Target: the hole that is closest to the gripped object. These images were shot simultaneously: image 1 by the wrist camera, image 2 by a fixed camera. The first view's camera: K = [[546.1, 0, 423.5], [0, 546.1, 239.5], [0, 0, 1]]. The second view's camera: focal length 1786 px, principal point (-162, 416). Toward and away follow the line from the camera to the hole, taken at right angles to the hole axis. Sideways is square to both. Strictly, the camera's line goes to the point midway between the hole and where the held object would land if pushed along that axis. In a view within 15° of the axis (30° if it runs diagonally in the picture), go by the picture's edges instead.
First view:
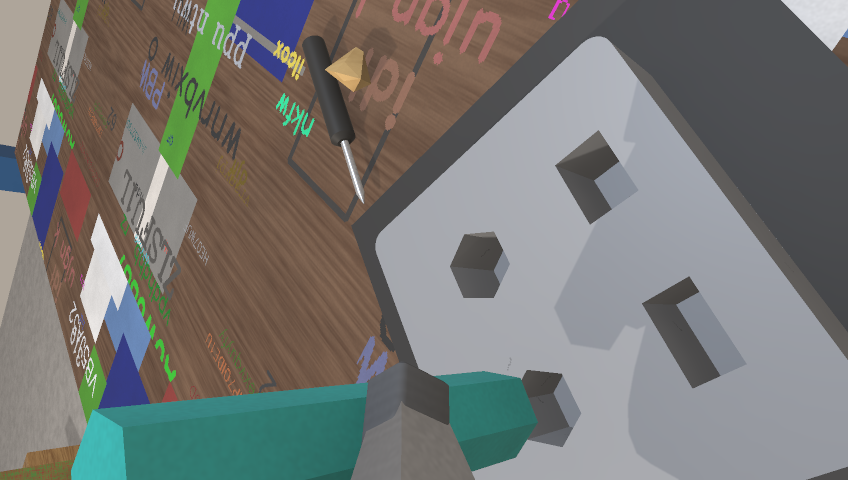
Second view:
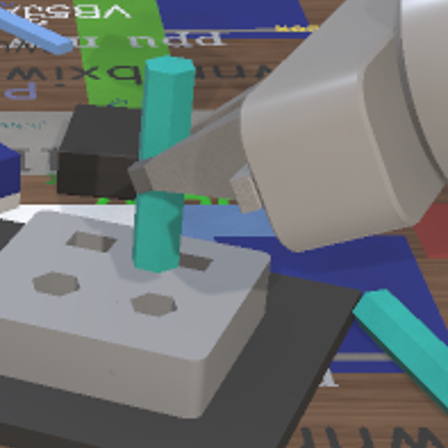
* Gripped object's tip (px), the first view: (499, 412)
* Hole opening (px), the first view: (544, 407)
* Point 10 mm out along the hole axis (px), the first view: (514, 414)
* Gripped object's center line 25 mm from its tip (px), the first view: (397, 433)
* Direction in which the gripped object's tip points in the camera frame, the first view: [0.67, 0.12, 0.74]
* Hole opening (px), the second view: (153, 304)
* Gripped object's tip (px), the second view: (154, 262)
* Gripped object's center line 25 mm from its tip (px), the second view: (160, 186)
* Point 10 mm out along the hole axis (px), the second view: (155, 275)
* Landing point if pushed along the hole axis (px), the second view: (151, 303)
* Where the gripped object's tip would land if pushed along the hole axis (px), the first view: (543, 402)
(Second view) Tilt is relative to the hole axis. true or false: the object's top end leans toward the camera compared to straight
false
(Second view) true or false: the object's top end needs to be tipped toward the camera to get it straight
true
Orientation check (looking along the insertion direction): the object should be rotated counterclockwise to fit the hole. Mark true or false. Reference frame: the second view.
True
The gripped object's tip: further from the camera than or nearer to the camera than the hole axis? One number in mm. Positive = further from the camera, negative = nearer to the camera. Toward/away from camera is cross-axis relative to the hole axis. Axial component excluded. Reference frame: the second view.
+1
